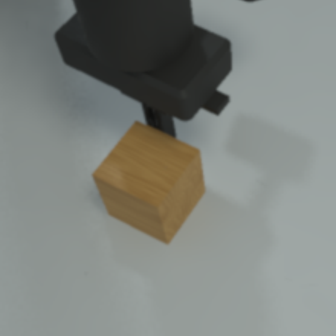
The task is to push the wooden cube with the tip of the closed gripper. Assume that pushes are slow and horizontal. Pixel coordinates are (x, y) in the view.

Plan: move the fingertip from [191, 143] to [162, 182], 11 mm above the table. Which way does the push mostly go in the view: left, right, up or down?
down

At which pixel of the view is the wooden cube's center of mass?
[152, 183]

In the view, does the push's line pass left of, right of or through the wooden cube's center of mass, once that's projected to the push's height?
Through it

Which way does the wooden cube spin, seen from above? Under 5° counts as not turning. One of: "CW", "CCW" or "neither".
neither
